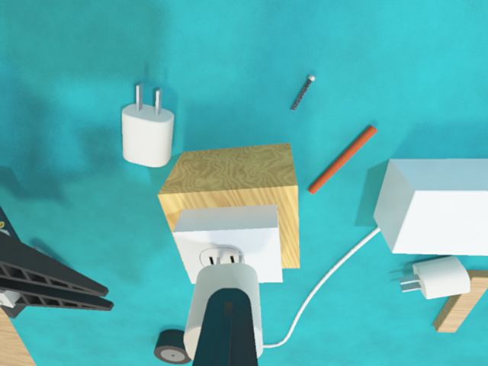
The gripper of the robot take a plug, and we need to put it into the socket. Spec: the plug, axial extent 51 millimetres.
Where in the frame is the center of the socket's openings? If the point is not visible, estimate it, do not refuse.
(221, 260)

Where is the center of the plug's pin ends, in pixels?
(229, 260)

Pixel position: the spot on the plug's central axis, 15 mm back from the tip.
(228, 279)

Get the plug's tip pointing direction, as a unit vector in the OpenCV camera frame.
[0.00, -0.40, 0.92]

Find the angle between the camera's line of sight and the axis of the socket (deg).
50.7°

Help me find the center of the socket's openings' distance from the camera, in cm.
16.3 cm

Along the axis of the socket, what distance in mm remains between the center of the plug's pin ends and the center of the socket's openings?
1 mm

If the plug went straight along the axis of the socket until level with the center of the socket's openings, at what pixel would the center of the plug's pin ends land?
(229, 258)

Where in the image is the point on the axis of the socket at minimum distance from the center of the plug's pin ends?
(221, 261)

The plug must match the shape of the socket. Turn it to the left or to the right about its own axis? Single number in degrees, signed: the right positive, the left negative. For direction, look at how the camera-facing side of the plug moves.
-1.7

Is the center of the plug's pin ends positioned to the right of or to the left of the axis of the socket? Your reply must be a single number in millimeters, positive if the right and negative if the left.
5

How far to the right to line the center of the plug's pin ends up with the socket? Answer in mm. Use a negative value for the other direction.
-5

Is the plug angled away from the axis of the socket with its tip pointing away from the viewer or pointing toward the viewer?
away

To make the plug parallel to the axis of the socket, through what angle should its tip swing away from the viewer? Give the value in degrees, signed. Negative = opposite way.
-10.0

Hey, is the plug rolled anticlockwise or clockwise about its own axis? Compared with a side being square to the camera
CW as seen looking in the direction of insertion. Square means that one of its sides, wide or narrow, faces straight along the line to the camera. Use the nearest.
anticlockwise

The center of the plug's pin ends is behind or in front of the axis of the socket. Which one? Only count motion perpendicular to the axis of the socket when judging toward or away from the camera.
in front

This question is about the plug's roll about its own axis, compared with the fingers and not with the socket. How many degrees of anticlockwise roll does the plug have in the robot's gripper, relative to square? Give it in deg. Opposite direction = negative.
5.4
